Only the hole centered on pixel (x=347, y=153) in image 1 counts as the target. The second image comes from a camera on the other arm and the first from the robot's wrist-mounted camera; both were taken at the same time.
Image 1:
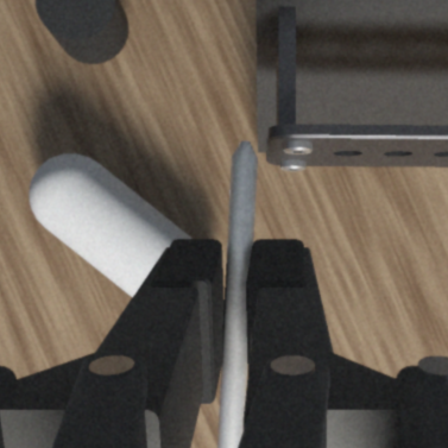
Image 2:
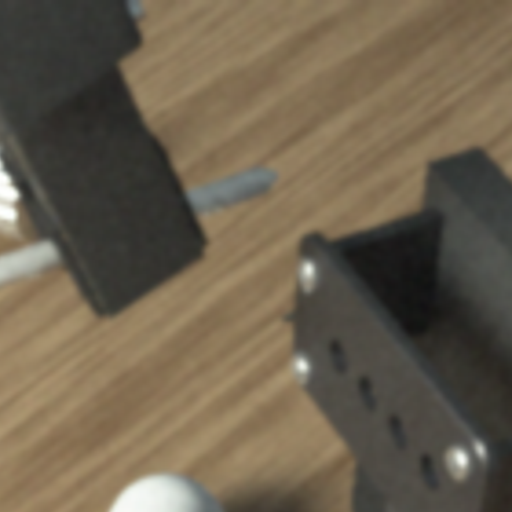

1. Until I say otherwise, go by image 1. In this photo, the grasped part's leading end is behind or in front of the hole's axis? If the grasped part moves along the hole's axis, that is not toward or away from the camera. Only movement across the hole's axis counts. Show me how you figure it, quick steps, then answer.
Image 1: tip at (245, 141), hole at (347, 153)
Image 2: tip at (276, 175), hole at (338, 356)
Let g be the gap along the axis, d the offset away from image 1's camera, and s the offset to the right in image 1
s ≈ -18.1 mm
In image 1 it looks -2.2 mm out along the axis: 0.98 g + 0.18 d + 0.01 s = -2.2
In image 2 it looks -29.3 mm across the axis (down is positive): 0.75 d + 0.67 s = -29.3
Solving: g = 2.1 mm, d = -22.9 mm
Answer: in front

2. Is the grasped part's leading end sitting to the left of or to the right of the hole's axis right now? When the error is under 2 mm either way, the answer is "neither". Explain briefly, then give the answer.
Tip at (245, 141), hole at (347, 153)
Gap along the axis ≈ 2.3 mm
Pushed straight in, it lands at (245, 127)
Its miss has a component of 101.6 px to the left
Scale that way ≈ 5.62 px/mm
Offset = 101.6 / 5.62 = 18.1 mm
Answer: left

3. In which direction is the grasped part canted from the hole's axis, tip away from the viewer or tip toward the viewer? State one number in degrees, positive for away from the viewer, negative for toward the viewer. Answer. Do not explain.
-5
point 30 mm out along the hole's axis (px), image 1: (347, 309)
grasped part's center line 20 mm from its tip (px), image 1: (239, 263)
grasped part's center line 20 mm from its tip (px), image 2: (157, 217)
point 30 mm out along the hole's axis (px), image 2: (168, 414)
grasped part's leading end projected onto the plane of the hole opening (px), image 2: (289, 171)
